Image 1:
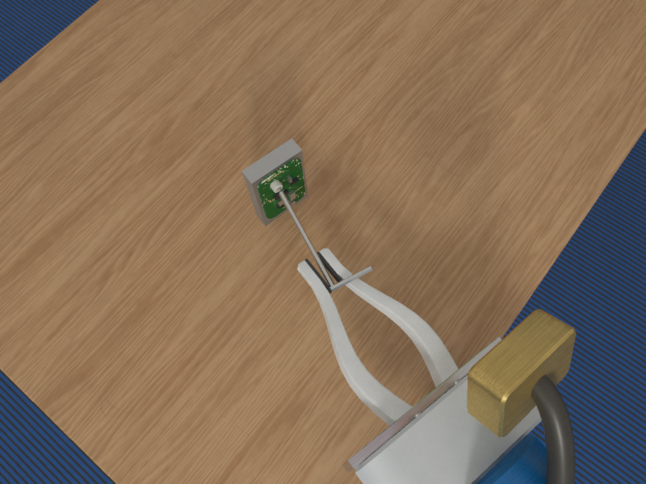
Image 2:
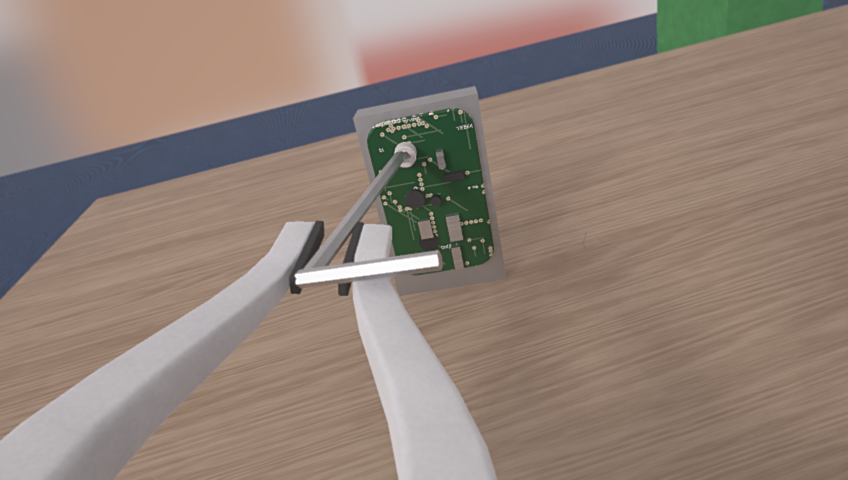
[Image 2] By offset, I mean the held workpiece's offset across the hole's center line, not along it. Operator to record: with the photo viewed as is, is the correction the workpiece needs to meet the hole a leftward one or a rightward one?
Rightward

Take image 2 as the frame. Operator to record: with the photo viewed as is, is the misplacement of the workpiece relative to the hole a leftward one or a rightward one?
Leftward

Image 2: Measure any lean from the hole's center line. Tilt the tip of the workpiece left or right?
Left

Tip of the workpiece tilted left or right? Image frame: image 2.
Right

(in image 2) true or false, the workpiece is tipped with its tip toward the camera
true

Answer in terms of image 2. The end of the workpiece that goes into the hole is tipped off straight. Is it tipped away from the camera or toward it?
toward

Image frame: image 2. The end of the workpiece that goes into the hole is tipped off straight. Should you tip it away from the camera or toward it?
away

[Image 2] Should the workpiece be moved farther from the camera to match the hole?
Yes
